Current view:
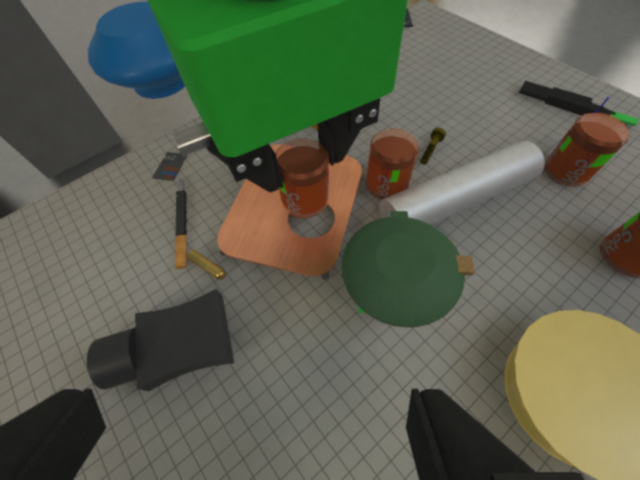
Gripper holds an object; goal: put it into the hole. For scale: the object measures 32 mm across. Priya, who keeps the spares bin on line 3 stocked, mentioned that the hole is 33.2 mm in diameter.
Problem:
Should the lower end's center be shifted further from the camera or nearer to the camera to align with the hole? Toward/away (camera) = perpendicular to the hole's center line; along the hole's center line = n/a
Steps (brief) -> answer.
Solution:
Lower end at (304, 200), hole at (311, 217)
Gap along the axis ≈ 10.4 mm
Pushed straight in, it lands at (306, 209)
Its miss has a component of 9.2 px further from the camera
Scale that way ≈ 1.16 px/mm
Offset = 9.2 / 1.16 = 7.9 mm
Answer: nearer
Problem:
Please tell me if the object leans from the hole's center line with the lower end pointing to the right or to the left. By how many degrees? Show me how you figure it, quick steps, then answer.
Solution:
Lower end at (304, 200)
30 mm back along its center line: (302, 170)
If it were straight, that would be at (300, 169)
The difference has a component of 1.8 px to the right
At about 1.65 px/mm, that's 1.8 / 1.65 = 1.1 mm
Its back end leans asin(1.1 / 30) = 2° that way, so its lower end points to the left
Answer: 2° left
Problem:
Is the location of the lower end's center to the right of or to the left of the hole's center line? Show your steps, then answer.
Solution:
Lower end at (304, 200), hole at (311, 217)
Gap along the axis ≈ 10.4 mm
Pushed straight in, it lands at (306, 209)
Its miss has a component of 3.9 px to the left
Scale that way ≈ 1.42 px/mm
Offset = 3.9 / 1.42 = 2.7 mm
Answer: left
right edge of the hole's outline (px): (334, 214)
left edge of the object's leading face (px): (284, 202)
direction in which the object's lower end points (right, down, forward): [0.01, 0.49, 0.87]
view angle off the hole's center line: 35°
